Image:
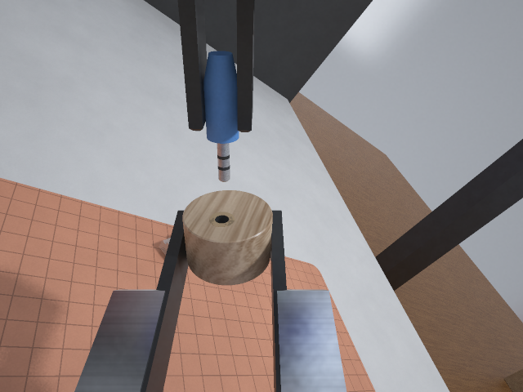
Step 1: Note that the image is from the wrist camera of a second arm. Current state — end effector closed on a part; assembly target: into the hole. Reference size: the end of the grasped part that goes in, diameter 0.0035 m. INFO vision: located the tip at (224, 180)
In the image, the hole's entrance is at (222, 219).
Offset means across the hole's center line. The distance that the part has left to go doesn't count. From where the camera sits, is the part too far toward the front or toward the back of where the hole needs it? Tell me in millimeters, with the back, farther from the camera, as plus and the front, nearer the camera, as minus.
+7 mm
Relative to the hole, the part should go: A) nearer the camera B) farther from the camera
A
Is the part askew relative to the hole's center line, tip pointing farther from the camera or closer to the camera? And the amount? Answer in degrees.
0.0 degrees
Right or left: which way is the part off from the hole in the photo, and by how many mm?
Right, 1 mm
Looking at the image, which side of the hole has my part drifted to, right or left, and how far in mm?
Right, 1 mm
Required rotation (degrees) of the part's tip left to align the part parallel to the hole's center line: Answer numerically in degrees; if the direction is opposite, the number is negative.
0.0
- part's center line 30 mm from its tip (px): (221, 78)
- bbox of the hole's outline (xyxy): [214, 215, 229, 223]
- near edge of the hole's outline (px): (222, 223)
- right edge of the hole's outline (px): (229, 219)
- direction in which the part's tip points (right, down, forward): [-0.03, 0.84, 0.54]
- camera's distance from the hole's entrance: 10.5 cm
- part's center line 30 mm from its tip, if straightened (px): (221, 78)
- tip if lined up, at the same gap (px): (221, 193)
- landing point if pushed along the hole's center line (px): (225, 205)
